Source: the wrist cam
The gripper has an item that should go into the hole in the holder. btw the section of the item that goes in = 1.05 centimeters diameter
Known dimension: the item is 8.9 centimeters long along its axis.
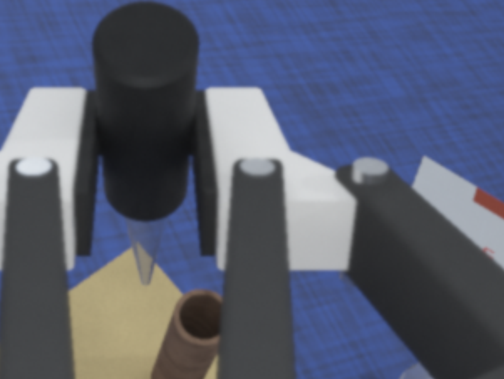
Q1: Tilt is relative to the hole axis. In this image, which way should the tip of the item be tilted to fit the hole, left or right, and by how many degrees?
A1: Left, 6 degrees

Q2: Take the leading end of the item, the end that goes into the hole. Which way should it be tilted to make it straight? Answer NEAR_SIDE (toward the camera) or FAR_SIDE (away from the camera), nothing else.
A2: NEAR_SIDE

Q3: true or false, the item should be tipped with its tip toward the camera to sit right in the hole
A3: true

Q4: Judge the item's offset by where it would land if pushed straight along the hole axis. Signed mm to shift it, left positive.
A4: -15.3 mm

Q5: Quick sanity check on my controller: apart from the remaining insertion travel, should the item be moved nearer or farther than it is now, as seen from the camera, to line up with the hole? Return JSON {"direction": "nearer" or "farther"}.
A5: {"direction": "farther"}
